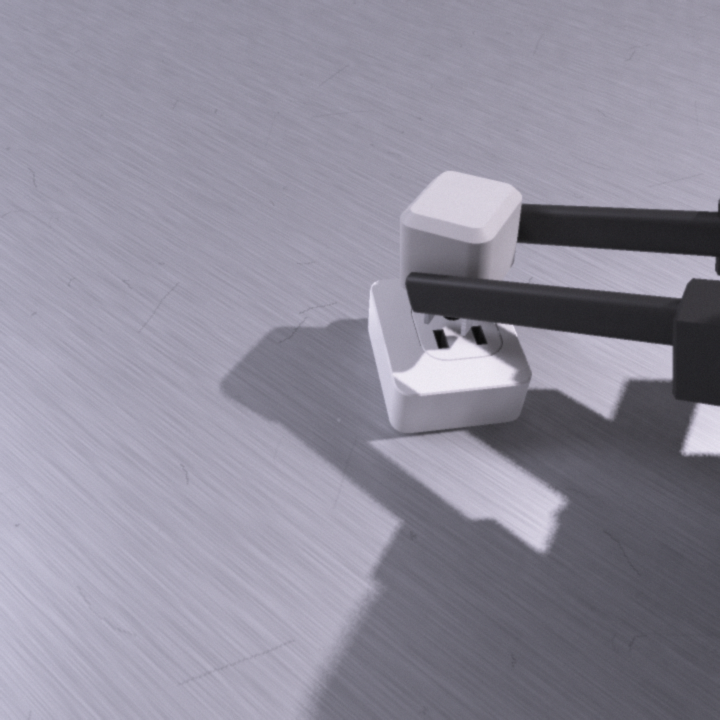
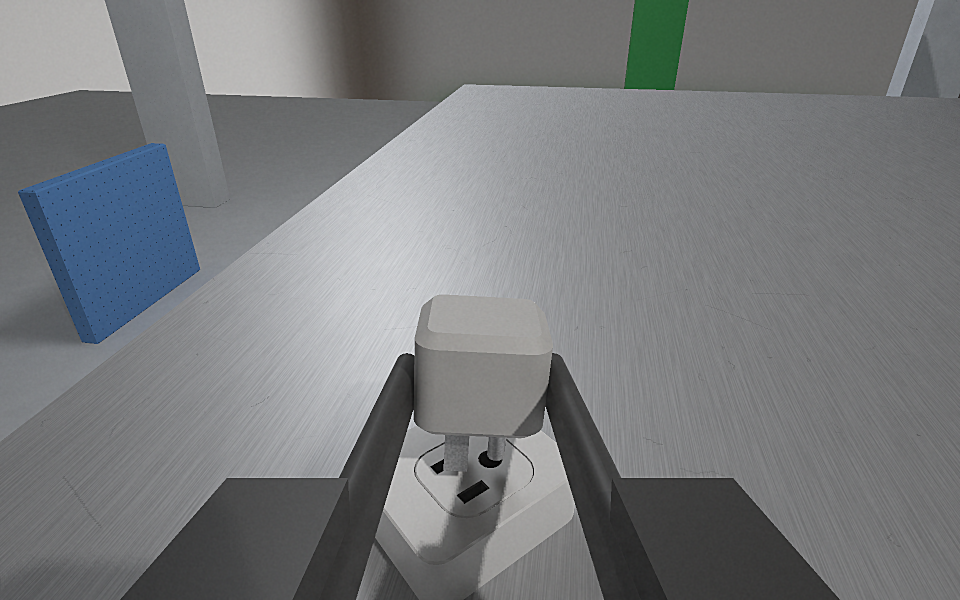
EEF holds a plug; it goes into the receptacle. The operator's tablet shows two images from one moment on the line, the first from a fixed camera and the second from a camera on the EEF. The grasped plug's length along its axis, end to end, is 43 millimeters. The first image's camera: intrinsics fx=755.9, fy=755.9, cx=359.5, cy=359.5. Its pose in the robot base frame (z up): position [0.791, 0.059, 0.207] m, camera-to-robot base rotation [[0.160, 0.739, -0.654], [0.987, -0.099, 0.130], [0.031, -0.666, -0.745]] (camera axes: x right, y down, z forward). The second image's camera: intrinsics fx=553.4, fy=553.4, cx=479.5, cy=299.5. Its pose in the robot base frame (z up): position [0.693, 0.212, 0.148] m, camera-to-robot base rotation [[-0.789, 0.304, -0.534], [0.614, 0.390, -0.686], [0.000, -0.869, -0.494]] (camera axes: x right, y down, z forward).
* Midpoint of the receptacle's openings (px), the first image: (456, 325)
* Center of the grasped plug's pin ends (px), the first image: (454, 315)
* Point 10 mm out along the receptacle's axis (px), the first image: (460, 303)
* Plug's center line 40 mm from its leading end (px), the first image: (461, 208)
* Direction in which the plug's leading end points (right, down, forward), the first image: [0.03, 0.74, 0.67]
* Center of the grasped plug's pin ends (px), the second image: (474, 455)
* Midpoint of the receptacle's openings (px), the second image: (474, 468)
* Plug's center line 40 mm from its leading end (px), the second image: (483, 326)
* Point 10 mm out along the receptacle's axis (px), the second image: (473, 442)
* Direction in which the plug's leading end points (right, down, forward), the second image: [-0.06, 0.91, 0.40]
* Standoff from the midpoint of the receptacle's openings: 3.9 mm
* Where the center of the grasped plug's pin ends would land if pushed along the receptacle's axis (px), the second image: (474, 465)
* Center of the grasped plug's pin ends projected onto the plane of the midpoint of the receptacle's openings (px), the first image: (453, 324)
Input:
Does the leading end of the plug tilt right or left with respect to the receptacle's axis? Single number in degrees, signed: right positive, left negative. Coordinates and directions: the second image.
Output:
-4
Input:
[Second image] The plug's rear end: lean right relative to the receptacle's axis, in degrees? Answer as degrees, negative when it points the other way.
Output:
+4
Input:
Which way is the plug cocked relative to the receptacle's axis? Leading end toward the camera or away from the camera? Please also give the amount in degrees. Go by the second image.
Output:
Toward, 6 degrees
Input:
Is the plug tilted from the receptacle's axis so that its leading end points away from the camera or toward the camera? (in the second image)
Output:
Toward
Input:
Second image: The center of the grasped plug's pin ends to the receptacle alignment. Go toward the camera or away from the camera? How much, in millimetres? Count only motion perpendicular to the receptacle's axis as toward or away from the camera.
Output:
Toward, 1.1 mm
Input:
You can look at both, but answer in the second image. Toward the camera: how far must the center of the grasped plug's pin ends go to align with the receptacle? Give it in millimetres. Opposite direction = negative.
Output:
+1.1
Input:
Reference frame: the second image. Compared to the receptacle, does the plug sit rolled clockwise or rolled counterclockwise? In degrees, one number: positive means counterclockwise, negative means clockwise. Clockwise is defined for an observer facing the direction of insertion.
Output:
-38
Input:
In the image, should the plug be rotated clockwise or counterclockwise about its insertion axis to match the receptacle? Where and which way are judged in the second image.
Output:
counterclockwise
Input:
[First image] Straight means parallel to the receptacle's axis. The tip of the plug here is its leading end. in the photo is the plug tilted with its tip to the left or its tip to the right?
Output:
right
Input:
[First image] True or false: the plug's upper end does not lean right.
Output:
true
